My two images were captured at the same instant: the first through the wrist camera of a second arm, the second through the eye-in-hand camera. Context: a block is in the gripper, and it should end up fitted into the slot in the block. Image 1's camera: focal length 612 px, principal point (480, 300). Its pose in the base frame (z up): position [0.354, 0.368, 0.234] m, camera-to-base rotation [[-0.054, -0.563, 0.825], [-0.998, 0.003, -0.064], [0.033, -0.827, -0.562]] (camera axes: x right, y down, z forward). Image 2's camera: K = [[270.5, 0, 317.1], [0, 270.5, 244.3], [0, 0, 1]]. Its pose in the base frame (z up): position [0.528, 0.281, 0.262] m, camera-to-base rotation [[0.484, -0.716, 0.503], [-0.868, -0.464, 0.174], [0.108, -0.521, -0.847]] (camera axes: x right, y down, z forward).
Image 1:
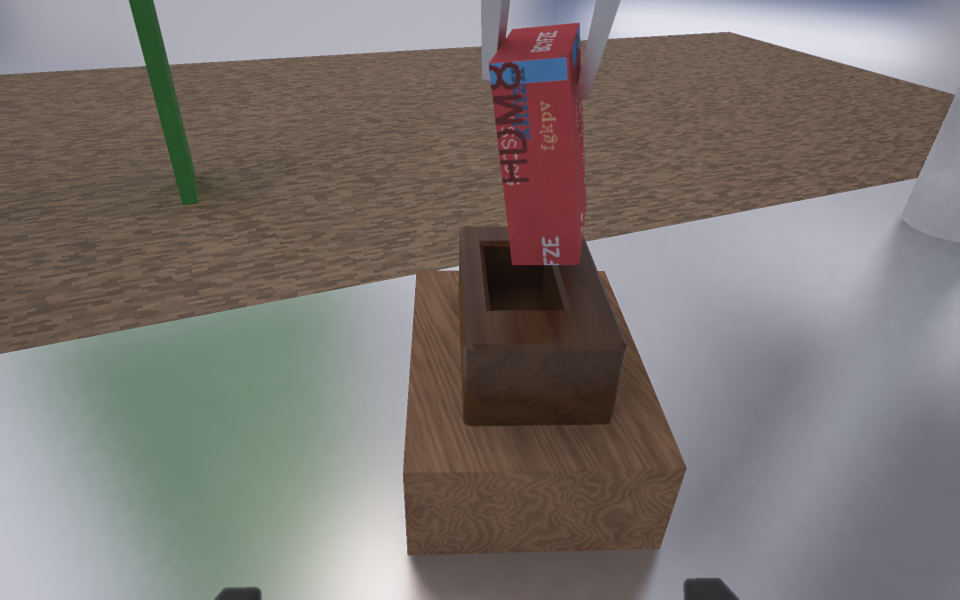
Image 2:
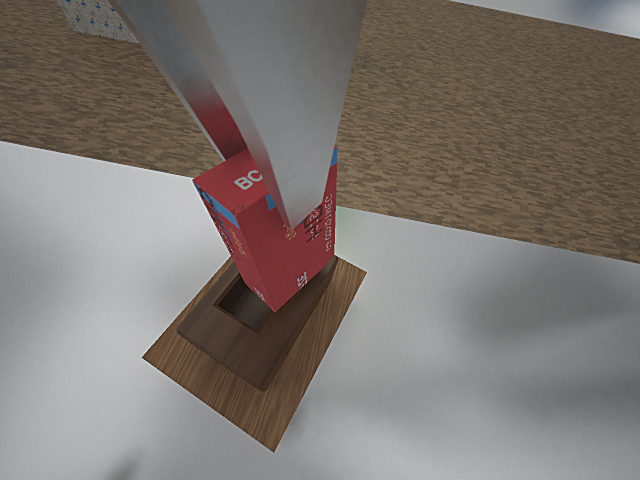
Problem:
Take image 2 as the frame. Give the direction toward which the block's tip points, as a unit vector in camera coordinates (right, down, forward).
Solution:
[0.03, 0.59, 0.81]

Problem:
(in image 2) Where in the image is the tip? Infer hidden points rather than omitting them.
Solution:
(291, 270)

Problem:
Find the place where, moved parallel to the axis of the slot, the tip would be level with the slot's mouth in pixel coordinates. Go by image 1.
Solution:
(549, 258)

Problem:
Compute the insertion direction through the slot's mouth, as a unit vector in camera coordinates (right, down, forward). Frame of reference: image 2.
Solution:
[-0.11, 0.52, 0.85]

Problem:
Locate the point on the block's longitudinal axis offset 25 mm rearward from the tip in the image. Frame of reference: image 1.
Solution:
(547, 183)

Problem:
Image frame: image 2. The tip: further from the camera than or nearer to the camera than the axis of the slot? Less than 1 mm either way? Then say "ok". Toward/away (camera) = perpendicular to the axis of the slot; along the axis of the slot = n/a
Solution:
further

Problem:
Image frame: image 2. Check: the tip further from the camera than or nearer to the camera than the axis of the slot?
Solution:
further

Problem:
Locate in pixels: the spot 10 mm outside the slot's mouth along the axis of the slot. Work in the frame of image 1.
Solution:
(522, 252)

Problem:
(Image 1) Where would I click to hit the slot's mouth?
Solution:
(521, 272)

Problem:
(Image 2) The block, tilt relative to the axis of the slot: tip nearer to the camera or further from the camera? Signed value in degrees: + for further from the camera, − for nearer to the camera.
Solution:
-6

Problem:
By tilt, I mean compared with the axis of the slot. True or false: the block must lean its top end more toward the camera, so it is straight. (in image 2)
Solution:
True

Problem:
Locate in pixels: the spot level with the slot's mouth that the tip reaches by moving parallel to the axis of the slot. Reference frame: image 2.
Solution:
(290, 278)

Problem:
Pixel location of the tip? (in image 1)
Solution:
(551, 235)

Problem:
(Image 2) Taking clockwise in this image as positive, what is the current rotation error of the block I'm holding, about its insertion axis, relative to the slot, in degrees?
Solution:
+14°

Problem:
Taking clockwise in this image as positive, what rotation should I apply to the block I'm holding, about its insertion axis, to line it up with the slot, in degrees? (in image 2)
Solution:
-14°

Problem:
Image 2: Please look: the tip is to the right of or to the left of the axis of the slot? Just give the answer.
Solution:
right

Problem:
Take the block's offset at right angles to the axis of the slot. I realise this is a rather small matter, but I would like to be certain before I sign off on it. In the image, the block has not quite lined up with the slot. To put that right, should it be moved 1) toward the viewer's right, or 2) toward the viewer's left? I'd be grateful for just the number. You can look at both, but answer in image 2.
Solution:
2

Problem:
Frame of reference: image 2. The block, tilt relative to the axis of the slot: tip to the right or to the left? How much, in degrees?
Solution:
7° right

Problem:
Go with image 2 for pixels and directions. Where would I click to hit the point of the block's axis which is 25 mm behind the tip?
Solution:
(286, 247)

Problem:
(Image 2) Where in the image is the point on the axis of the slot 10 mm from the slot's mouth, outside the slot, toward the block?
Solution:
(261, 275)

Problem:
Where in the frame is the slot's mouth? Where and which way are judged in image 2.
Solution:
(262, 282)

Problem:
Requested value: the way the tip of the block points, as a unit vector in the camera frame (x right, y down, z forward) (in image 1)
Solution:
[0.13, 0.82, 0.56]
